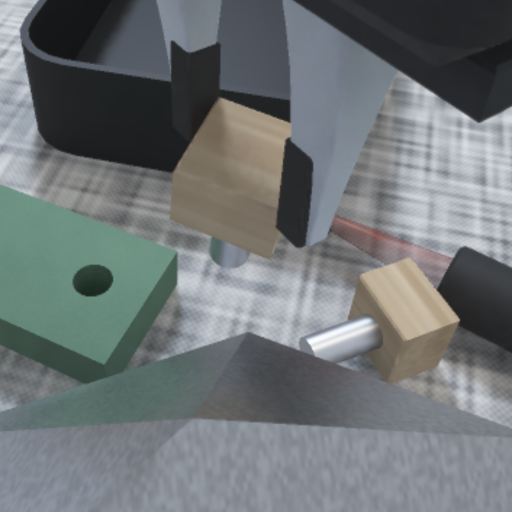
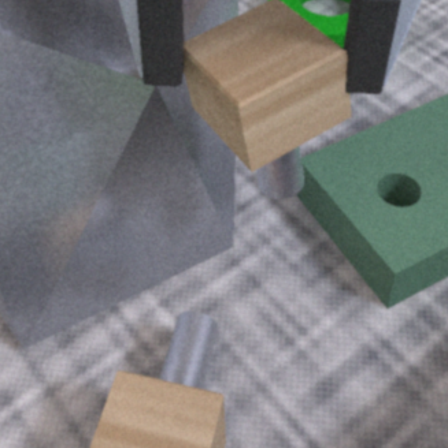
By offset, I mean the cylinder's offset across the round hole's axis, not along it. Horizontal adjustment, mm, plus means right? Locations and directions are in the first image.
-30 mm
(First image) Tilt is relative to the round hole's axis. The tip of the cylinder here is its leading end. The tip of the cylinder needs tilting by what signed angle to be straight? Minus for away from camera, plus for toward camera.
+8°
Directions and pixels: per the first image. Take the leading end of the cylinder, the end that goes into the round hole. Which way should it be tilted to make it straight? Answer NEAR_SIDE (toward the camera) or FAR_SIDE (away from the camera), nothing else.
NEAR_SIDE
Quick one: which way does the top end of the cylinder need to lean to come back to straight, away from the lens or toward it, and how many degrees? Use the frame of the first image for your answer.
Away from the lens, 8°
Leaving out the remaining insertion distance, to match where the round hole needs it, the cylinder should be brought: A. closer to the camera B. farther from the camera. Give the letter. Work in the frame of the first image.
B
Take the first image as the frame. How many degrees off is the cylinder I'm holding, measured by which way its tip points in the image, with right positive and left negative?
-3°
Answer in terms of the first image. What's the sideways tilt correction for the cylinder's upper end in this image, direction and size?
Left, 3°
